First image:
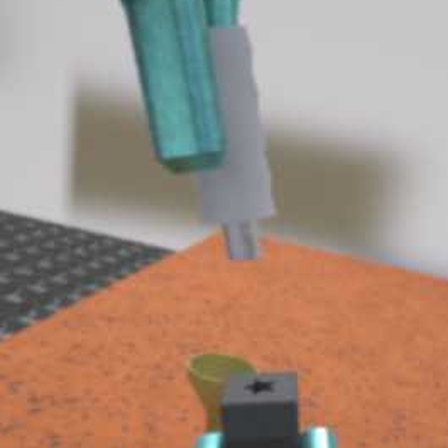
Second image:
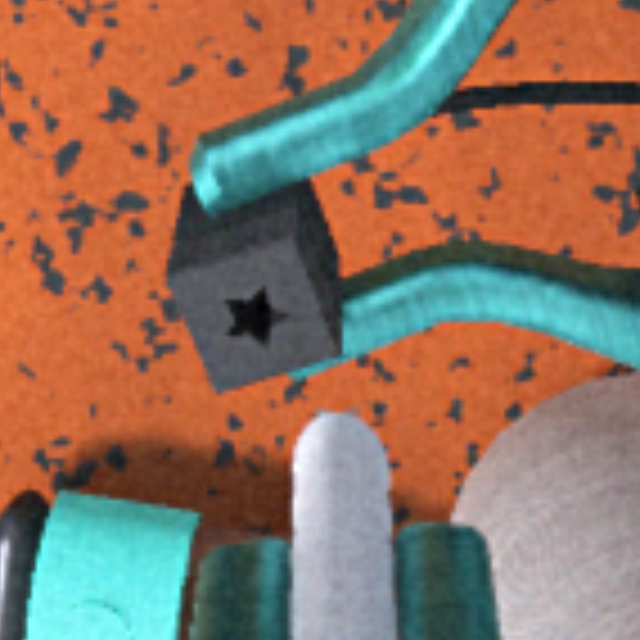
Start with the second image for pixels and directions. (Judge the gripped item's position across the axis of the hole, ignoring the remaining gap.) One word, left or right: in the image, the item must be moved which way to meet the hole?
left
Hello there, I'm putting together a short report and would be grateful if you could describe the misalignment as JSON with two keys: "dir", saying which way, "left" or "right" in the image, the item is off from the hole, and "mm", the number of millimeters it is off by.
{"dir": "right", "mm": 7.5}
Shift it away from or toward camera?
Away
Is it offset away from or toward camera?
Toward
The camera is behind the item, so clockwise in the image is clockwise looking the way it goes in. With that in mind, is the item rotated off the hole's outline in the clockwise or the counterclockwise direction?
It's rotated off in the clockwise direction.
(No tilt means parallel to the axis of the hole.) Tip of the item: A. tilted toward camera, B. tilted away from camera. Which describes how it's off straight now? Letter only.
A
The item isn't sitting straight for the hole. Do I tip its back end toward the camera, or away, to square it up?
Toward
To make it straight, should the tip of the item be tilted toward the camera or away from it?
The tip should be tilted 5° away from the camera.
